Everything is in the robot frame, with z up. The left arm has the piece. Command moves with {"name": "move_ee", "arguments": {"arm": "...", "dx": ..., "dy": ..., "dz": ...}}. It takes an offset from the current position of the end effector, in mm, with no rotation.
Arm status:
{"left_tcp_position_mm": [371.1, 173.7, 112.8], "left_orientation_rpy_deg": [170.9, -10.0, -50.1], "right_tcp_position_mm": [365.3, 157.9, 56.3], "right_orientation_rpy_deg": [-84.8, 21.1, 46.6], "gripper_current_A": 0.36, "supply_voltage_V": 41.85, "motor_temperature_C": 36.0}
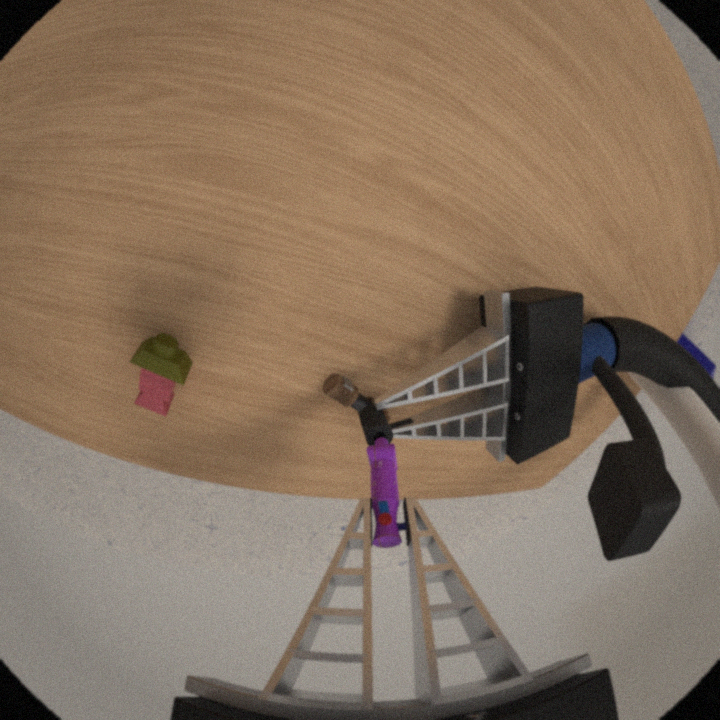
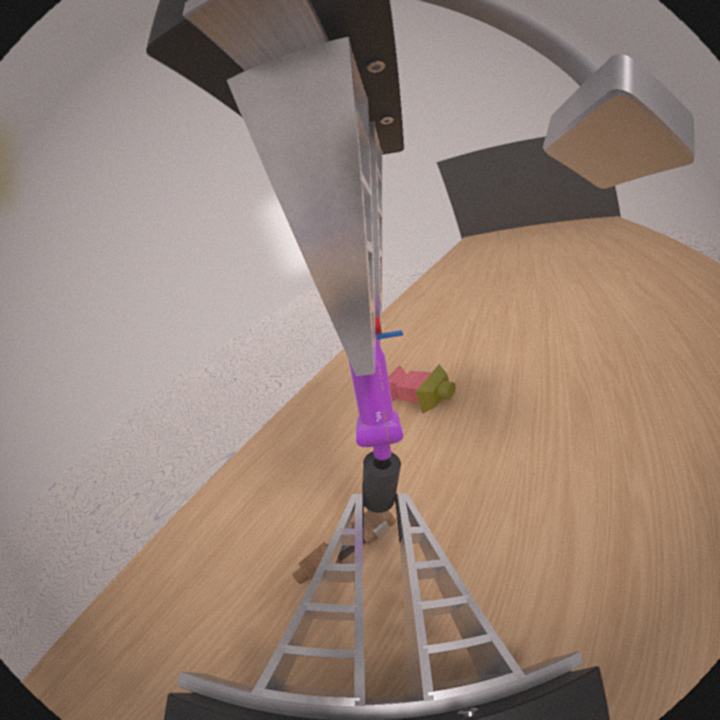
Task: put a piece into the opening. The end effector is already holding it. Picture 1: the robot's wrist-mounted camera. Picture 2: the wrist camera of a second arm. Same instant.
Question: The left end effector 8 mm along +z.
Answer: {"name": "move_ee", "arguments": {"arm": "left", "dx": 0.0, "dy": 0.0, "dz": 8.0}}
